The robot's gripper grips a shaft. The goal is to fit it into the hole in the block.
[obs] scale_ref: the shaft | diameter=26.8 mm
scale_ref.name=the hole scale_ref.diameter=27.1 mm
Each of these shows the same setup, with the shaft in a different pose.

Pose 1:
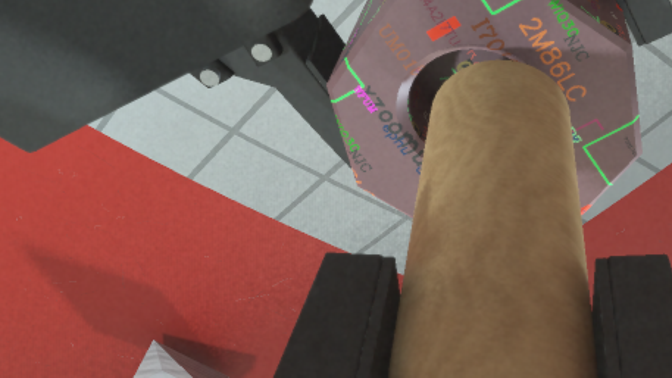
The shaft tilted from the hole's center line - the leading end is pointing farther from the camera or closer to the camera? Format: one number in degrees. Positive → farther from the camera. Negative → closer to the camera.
-2

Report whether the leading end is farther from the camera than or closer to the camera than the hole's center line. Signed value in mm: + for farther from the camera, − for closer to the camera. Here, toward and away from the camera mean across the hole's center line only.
-2.2

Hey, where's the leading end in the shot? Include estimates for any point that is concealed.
(500, 114)

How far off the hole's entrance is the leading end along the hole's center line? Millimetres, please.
2.9 mm

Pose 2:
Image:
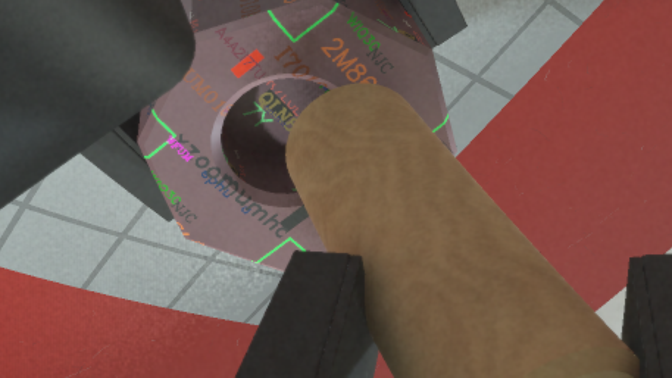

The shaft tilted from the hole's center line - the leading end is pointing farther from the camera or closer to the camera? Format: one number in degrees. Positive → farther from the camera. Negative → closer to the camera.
0

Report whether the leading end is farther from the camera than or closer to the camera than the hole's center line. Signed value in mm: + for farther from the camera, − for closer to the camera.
-0.2

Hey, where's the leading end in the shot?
(350, 141)

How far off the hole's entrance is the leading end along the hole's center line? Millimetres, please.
5.2 mm

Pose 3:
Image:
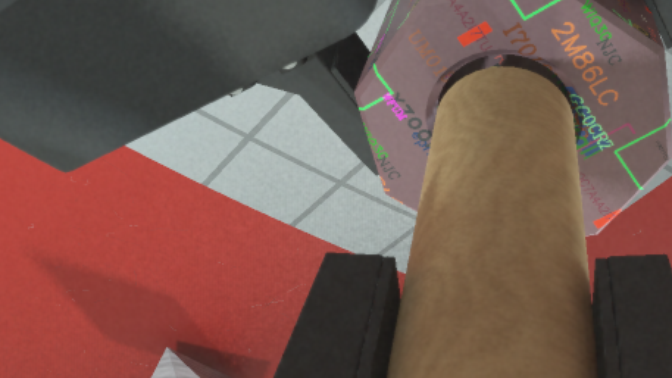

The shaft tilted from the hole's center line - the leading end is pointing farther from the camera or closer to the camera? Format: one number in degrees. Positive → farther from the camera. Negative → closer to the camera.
0

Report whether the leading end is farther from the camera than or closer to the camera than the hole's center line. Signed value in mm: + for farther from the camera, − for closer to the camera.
0.0

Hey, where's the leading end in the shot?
(504, 122)

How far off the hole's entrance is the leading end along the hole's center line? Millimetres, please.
1.0 mm

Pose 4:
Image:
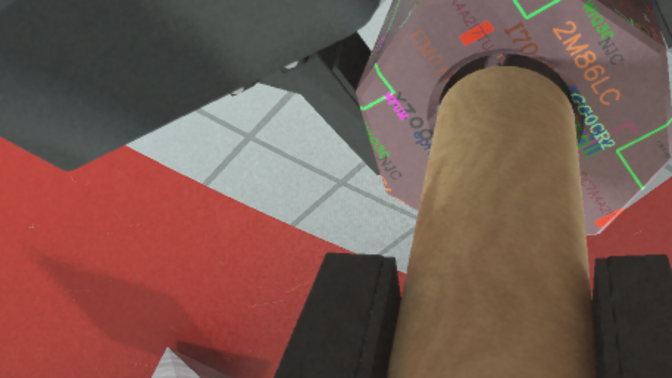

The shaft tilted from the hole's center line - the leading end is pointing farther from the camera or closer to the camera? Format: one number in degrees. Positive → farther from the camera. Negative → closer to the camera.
0

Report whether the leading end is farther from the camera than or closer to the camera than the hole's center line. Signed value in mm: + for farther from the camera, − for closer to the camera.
0.0

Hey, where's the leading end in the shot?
(506, 121)

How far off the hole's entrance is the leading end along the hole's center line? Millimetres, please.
0.9 mm

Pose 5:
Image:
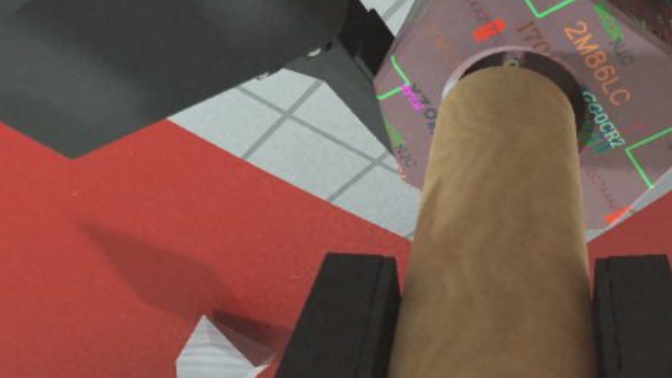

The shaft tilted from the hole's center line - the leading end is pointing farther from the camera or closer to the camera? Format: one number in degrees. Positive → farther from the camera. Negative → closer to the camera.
2

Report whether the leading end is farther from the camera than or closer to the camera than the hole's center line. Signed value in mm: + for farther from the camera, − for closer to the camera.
-0.6

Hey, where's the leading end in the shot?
(506, 121)

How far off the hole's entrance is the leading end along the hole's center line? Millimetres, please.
4.3 mm

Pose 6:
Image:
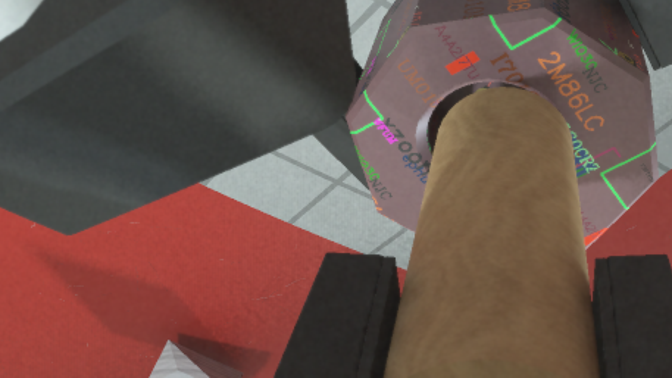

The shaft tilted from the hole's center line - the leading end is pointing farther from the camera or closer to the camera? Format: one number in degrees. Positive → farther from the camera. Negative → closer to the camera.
8

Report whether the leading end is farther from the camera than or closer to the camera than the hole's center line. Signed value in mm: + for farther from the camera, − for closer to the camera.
-1.2

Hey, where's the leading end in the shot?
(504, 144)

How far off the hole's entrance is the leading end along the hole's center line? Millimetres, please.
1.7 mm
